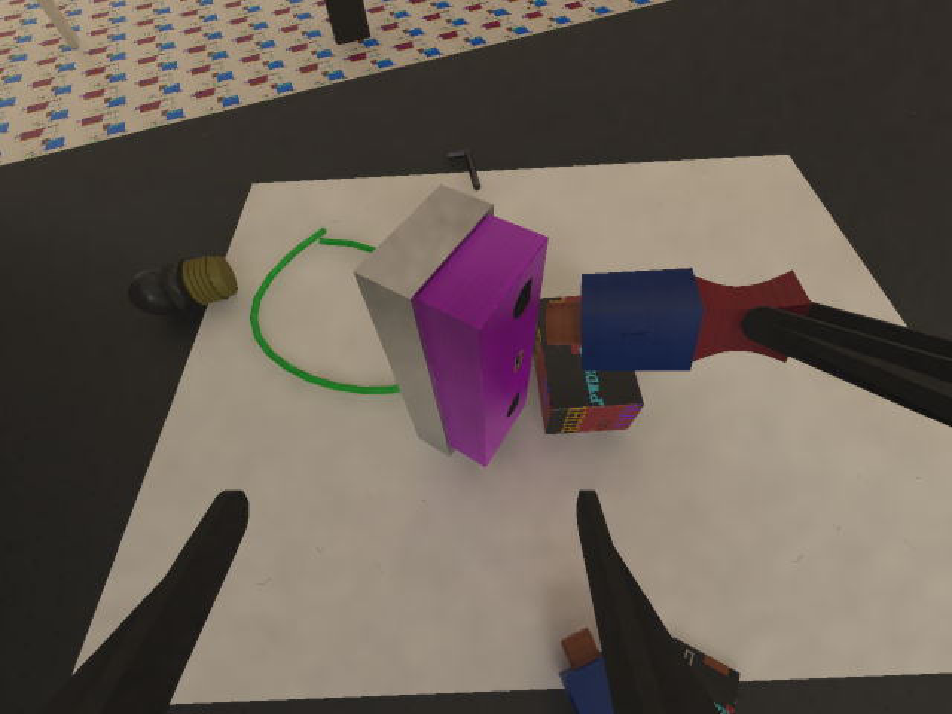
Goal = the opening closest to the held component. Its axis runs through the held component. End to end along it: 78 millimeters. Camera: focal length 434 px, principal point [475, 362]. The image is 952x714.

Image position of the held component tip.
[547, 324]

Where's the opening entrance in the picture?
[524, 298]

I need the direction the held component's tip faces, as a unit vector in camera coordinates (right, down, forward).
[-0.97, 0.01, 0.25]

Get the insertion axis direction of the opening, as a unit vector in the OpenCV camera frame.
[-0.85, -0.43, 0.30]

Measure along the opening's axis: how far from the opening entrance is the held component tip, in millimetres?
13 mm

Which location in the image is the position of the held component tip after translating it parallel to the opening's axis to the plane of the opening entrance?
[516, 309]

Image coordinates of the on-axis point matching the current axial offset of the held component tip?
[555, 312]

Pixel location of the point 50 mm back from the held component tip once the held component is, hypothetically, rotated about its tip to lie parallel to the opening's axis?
[680, 384]

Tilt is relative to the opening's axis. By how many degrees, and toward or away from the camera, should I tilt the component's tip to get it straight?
6.1 degrees, away from the camera.

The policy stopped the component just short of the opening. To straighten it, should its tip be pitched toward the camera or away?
Its tip should be pitched away from the camera.

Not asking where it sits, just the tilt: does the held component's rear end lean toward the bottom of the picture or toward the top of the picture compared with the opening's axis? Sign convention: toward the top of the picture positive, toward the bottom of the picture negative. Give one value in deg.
+25.9

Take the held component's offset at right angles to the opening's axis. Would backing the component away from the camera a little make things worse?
No

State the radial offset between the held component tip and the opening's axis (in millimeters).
6 mm
